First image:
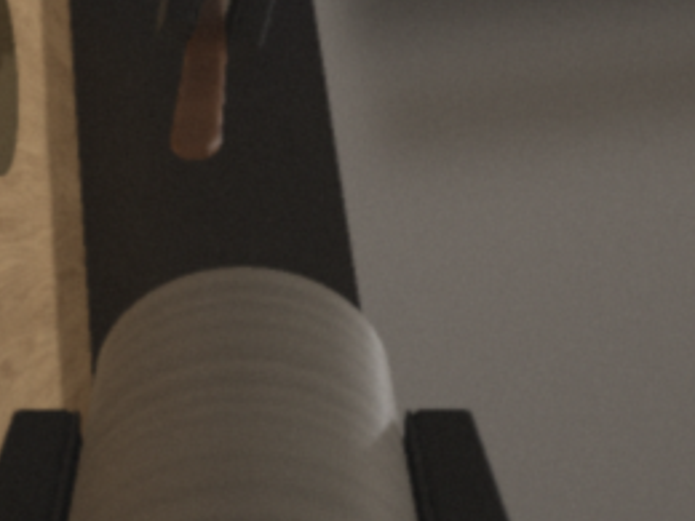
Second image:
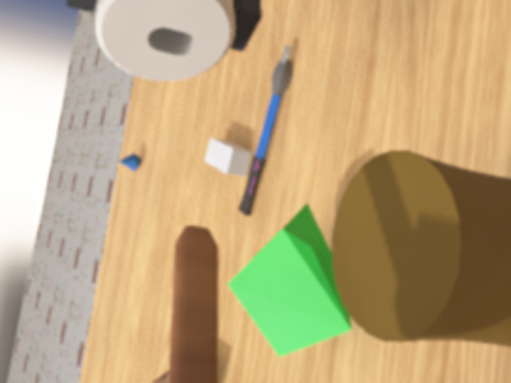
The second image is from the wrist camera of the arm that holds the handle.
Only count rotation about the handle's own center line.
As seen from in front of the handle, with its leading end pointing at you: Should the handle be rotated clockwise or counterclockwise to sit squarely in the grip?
clockwise
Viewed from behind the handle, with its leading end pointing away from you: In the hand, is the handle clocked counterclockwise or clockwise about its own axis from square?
clockwise
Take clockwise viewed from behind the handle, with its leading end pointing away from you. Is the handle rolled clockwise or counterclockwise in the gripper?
clockwise
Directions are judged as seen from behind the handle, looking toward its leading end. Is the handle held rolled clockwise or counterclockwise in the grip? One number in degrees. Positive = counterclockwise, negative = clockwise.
-20
